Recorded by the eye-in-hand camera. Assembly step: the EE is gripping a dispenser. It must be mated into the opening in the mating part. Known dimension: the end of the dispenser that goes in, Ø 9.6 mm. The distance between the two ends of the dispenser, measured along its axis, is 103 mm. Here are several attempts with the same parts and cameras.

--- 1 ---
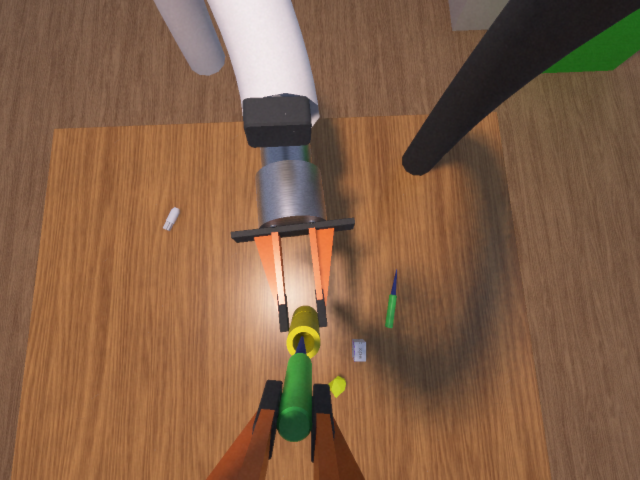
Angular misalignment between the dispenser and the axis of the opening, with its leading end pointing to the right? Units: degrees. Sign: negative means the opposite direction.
0
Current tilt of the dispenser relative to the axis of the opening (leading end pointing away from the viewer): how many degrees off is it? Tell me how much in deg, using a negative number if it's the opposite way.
0
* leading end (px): [302, 337]
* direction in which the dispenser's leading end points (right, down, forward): [-0.03, 0.00, 1.00]

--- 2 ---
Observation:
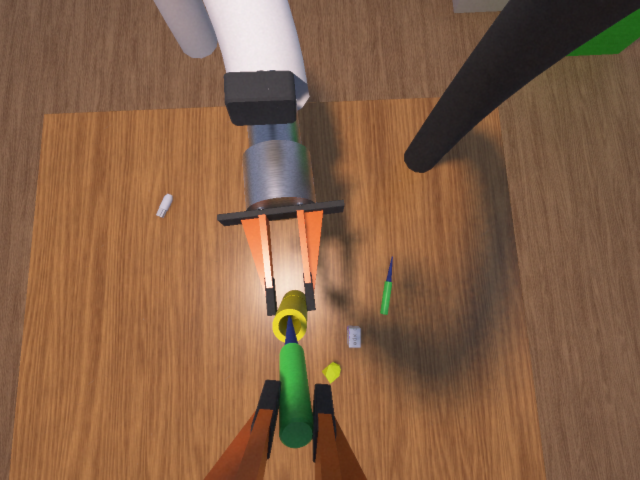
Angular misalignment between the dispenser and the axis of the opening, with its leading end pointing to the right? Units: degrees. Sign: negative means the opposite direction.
-7
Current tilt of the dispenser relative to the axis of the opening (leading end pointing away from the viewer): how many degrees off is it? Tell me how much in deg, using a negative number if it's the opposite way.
-7
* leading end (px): [289, 317]
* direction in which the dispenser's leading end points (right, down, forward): [-0.12, -0.18, 0.98]

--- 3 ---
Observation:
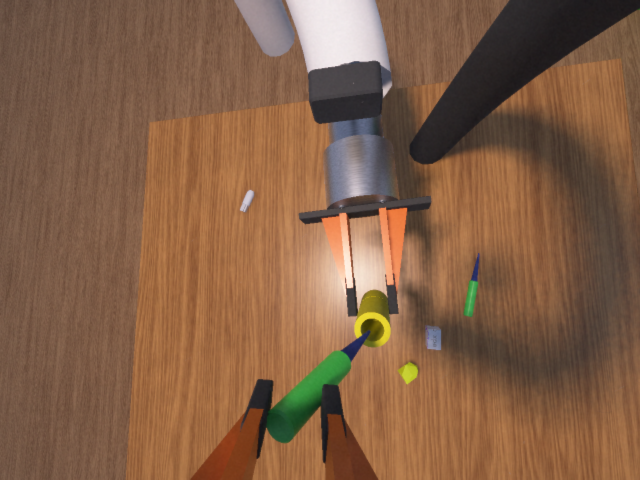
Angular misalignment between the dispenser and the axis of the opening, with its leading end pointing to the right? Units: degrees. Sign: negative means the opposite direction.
17
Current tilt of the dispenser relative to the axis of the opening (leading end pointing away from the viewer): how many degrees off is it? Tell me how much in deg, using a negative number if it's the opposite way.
-4
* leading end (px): [369, 331]
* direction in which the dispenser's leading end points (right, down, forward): [0.48, -0.10, 0.87]

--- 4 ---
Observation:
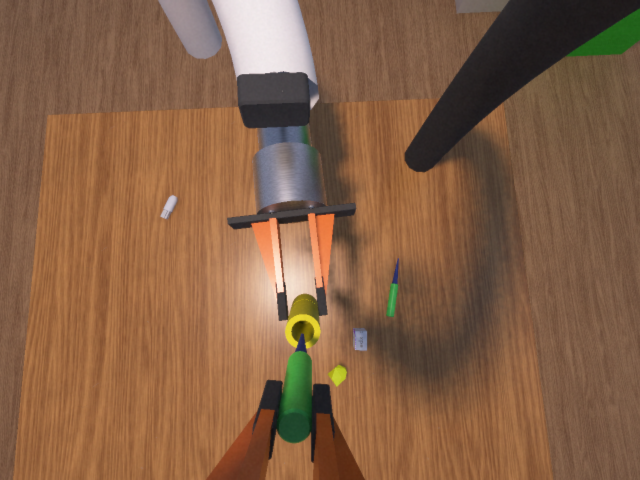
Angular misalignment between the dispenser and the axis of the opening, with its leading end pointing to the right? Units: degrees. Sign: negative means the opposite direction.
0
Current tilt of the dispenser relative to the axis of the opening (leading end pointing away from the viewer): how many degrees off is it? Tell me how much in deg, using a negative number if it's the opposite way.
0
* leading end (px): [302, 334]
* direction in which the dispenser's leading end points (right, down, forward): [-0.03, -0.03, 1.00]

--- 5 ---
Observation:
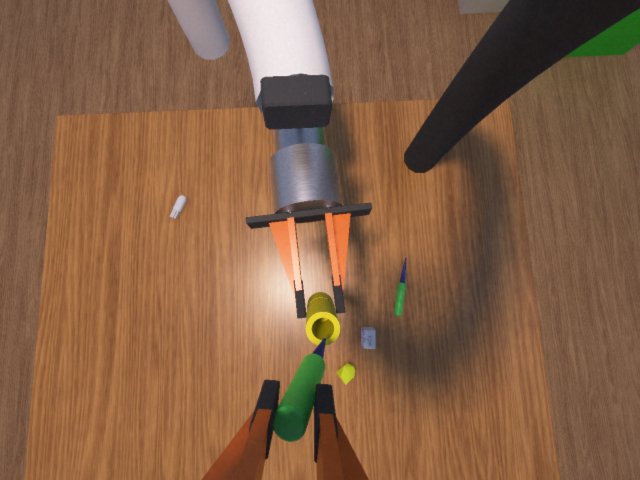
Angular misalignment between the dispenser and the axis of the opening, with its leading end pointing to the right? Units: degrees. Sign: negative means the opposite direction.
10
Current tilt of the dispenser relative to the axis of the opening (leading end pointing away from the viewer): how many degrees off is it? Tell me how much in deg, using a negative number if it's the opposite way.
3
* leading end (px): [324, 339]
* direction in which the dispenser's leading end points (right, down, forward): [0.15, 0.00, 0.99]
